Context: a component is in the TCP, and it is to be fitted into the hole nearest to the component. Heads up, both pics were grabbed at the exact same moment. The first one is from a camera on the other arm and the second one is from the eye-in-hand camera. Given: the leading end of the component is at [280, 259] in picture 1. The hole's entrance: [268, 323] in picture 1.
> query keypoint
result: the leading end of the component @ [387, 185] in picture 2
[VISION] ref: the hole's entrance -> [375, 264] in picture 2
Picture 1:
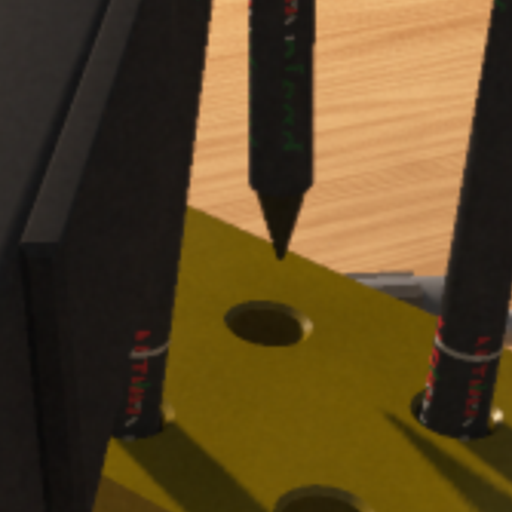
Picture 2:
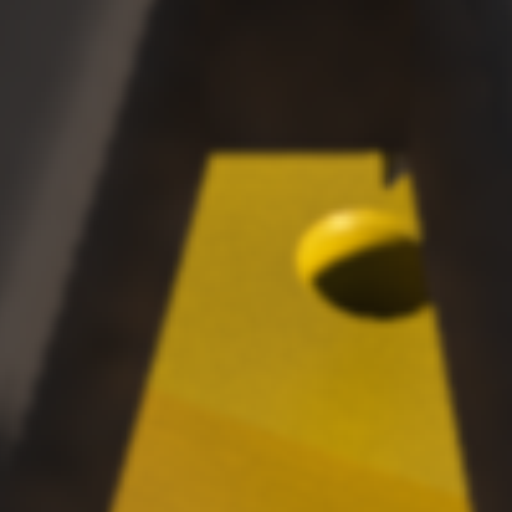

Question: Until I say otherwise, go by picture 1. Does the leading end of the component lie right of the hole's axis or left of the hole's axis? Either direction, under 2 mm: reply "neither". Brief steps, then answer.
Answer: Leading end at [280, 259], hole at [268, 323]
Gap along the axis ≈ 9.7 mm
Pushed straight in, it lands at [271, 321]
Its miss has a component of 3.1 px right
Scale that way ≈ 7.21 px/mm
Offset = 3.1 / 7.21 = 0.4 mm
Answer: neither
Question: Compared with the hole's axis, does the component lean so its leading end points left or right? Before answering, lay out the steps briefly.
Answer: Leading end at [280, 259]
30 mm back along its center line: [281, 55]
If it were straight, that would be at [309, 58]
The difference has a component of 28.2 px left
At about 7.51 px/mm, that's 28.2 / 7.51 = 3.8 mm
Its rear end leans asin(3.8 / 30) = 7° that way, so its leading end points right
Answer: right
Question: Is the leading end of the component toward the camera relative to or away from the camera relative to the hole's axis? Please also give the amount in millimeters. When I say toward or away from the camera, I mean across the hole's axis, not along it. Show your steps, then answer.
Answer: Picture 1: leading end at [280, 259], hole at [268, 323]
Picture 2: leading end at [387, 185], hole at [375, 264]
Let g be the gap along the axis, d the offset away from picture 1's camera, and s the offset to the right in picture 1
s ≈ 0.4 mm
In picture 1 it looks 8.6 mm out along the axis: 0.87 g + 0.5 d = 8.6
In picture 2 it looks 6.2 mm out along the axis: 0.69 g - 0.68 d - 0.25 s = 6.2
Solving: g = 9.6 mm, d = 0.5 mm
Answer: 0.5 mm away
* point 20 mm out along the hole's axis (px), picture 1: [287, 192]
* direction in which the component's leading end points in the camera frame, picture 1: [-0.02, 0.96, 0.26]
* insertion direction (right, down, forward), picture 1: [-0.15, 0.95, 0.28]
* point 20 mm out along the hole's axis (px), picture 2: [410, 81]
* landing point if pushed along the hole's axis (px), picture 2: [371, 269]
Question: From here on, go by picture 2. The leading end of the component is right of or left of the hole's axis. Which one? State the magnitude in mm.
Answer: 0.2 mm left
